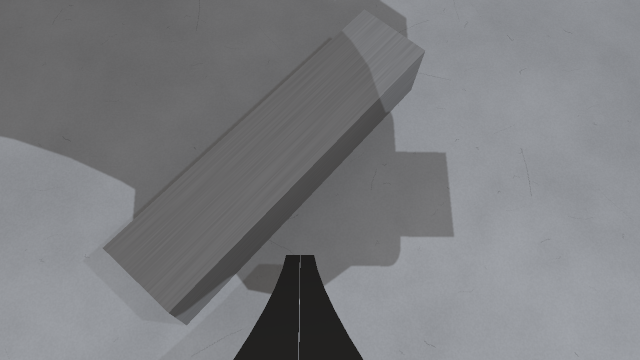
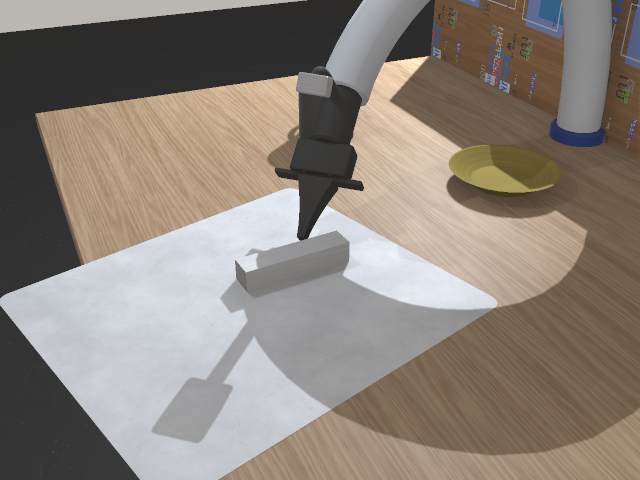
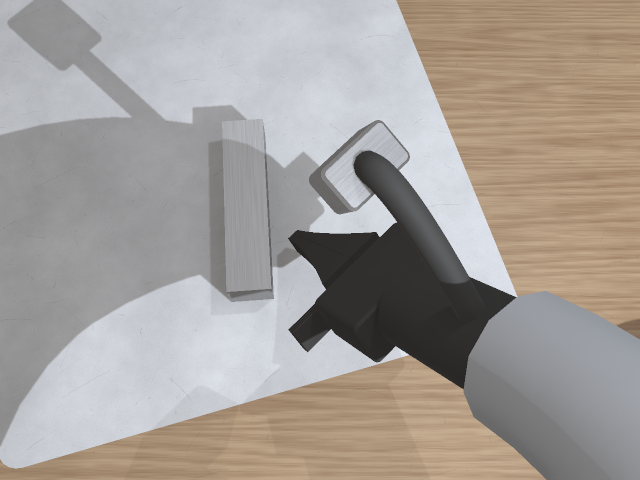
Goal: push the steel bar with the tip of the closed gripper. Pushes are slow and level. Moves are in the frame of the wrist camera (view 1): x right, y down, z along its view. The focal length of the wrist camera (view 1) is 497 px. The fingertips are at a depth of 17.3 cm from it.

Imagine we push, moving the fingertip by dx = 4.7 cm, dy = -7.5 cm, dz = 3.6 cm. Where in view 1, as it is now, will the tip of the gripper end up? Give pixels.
[414, 76]

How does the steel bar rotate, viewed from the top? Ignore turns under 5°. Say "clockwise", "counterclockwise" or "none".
none
